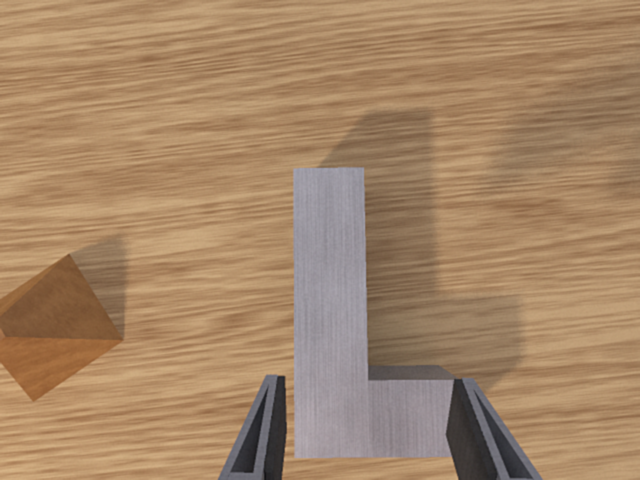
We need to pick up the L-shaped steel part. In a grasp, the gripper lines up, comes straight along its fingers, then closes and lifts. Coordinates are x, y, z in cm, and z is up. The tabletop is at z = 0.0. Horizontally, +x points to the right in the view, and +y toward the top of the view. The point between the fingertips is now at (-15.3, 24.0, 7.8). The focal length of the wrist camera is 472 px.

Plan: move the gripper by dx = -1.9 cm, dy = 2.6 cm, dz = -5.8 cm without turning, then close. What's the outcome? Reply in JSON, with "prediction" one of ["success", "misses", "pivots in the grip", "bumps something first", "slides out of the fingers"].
{"prediction": "bumps something first"}

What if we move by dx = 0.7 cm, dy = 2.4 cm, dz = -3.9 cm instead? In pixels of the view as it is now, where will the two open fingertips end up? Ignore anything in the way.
(318, 298) and (437, 300)

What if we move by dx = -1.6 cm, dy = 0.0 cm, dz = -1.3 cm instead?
(230, 391) and (375, 394)

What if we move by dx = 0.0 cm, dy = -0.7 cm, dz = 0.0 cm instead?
(286, 435) and (450, 438)

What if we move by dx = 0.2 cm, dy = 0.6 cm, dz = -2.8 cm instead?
(300, 359) and (429, 362)

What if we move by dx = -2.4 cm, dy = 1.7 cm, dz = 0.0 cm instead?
(185, 329) and (345, 331)
